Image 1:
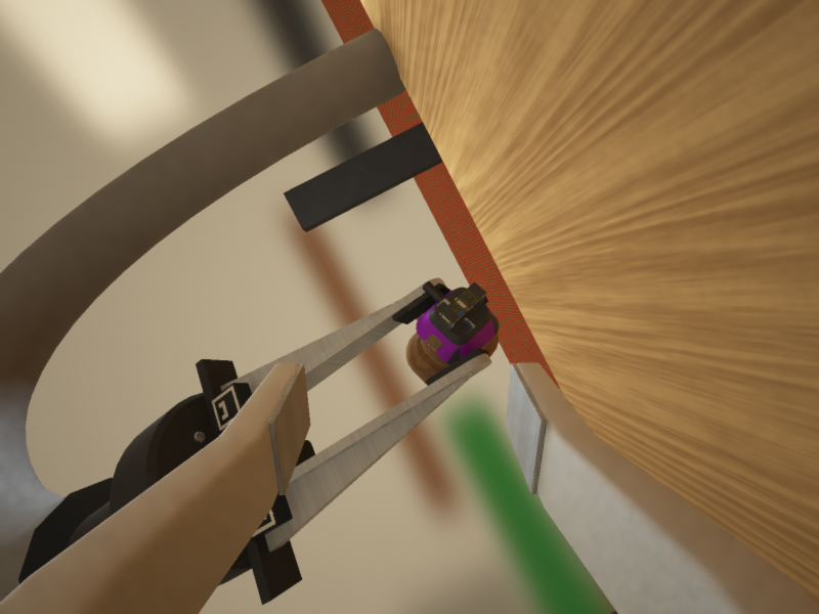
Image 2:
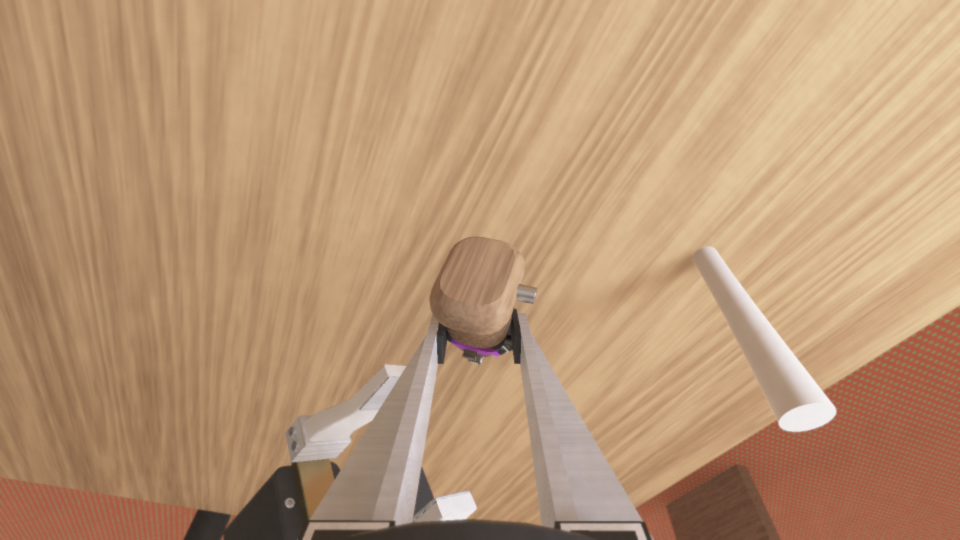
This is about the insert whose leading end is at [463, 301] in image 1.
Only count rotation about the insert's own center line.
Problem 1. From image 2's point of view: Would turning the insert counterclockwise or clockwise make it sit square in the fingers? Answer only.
counterclockwise

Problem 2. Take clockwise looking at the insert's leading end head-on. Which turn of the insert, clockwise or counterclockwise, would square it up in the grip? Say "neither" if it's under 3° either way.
clockwise
